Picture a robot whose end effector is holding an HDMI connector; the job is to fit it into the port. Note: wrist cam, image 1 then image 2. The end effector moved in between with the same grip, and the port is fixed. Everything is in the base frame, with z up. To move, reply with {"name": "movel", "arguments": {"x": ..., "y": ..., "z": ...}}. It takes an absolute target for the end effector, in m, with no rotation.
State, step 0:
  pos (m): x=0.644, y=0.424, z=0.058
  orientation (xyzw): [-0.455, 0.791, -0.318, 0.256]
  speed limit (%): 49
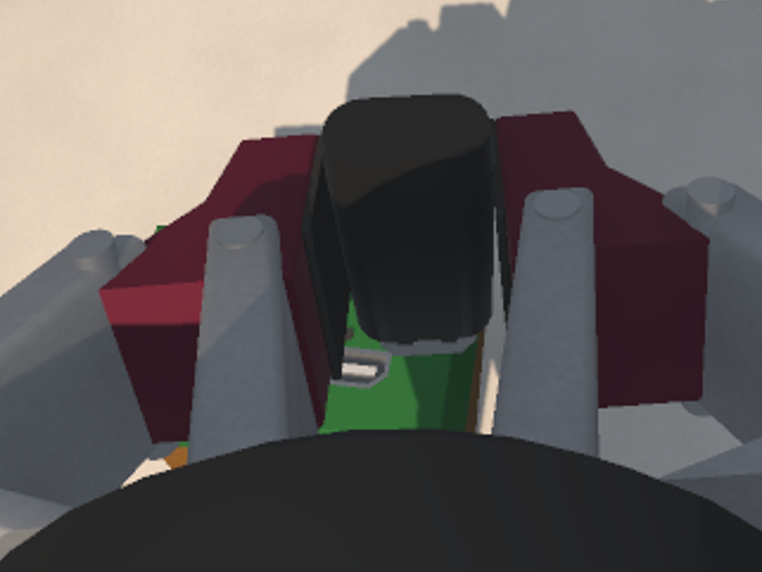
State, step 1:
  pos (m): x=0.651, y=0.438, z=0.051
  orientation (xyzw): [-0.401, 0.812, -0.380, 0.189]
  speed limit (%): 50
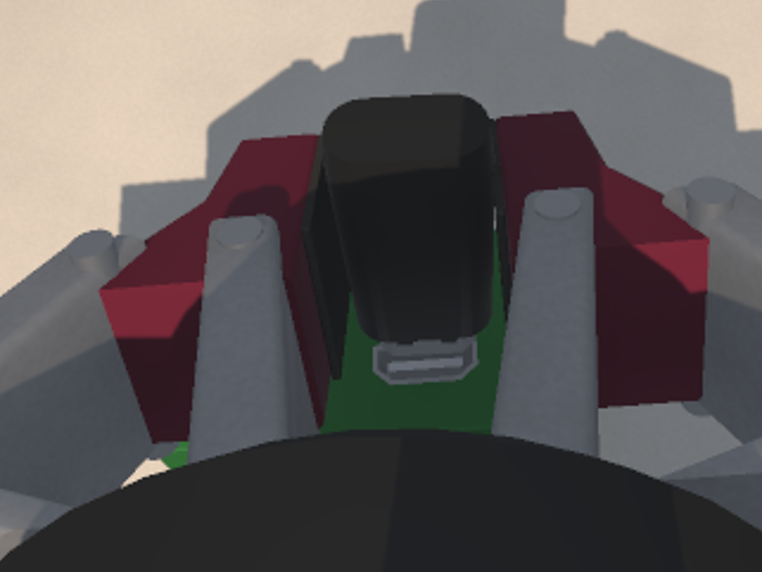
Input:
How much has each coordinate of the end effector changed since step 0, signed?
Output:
x=0.007, y=0.014, z=-0.007

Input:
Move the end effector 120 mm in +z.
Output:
{"name": "movel", "arguments": {"x": 0.651, "y": 0.438, "z": 0.171}}
